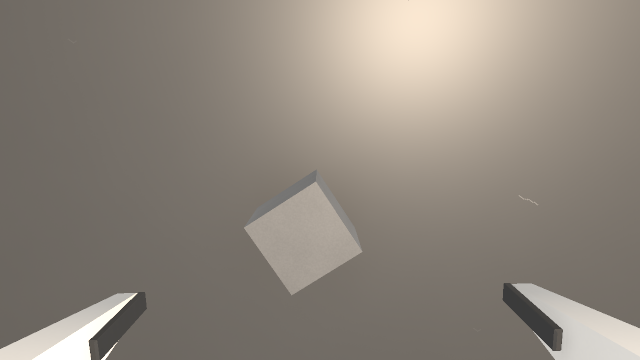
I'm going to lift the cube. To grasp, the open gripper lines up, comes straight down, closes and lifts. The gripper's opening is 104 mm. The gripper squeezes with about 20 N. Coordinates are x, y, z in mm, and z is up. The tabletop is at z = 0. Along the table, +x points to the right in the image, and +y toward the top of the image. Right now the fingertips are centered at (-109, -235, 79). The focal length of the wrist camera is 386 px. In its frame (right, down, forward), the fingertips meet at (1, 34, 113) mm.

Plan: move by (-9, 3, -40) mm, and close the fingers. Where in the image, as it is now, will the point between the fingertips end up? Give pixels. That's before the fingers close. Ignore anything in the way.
(300, 242)

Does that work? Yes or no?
No

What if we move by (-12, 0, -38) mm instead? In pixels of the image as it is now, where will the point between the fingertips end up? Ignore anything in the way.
(291, 250)

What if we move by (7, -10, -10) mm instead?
(345, 311)
